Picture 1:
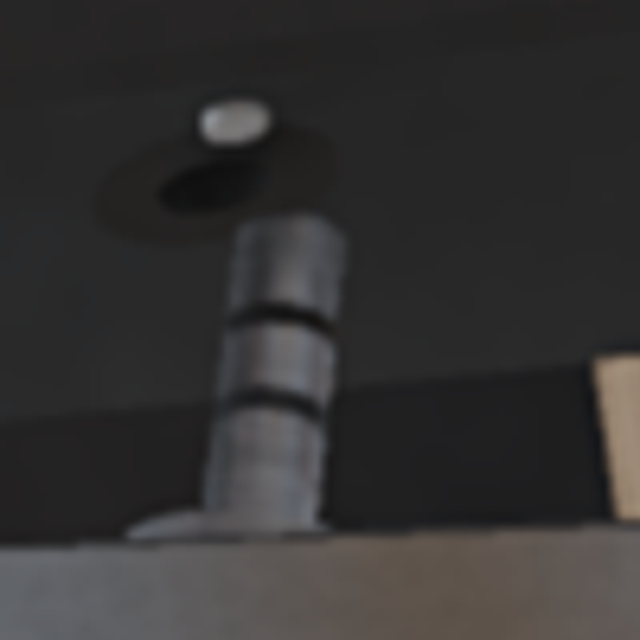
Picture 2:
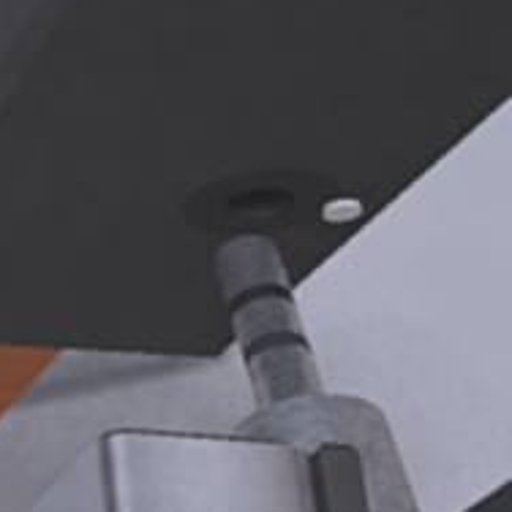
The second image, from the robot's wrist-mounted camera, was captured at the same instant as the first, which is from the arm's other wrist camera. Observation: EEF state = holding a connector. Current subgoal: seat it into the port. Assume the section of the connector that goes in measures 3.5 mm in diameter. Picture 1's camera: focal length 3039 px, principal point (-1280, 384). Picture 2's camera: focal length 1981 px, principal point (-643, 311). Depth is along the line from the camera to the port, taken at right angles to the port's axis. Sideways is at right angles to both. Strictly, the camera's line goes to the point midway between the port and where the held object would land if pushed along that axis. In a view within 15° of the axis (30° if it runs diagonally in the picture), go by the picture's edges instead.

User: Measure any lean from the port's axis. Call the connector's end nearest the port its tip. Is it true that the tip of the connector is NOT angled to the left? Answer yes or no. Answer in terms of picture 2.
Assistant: no
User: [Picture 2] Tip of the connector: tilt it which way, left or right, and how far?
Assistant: 8° to the right
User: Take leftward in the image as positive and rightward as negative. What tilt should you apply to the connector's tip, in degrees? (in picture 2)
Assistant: -8°
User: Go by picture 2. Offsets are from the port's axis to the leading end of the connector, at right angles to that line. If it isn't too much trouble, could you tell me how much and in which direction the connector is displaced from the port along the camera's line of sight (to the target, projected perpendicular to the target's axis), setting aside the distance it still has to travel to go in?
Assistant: 2.0 mm away from the camera
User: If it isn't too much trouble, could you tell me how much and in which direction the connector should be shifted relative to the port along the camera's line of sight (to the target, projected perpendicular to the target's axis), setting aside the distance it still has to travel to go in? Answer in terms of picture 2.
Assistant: 2.0 mm toward the camera
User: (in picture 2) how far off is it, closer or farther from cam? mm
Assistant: farther, 2.0 mm
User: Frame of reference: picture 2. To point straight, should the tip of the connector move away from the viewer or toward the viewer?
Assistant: toward
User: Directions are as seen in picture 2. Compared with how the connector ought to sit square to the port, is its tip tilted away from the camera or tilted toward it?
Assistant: Away from the camera
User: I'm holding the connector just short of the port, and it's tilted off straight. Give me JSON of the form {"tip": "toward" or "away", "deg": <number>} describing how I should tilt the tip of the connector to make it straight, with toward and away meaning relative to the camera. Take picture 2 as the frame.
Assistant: {"tip": "toward", "deg": 15}
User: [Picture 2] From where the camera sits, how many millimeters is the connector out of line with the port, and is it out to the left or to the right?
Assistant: 1.2 mm, to the left
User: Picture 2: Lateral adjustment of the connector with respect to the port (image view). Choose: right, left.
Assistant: Right
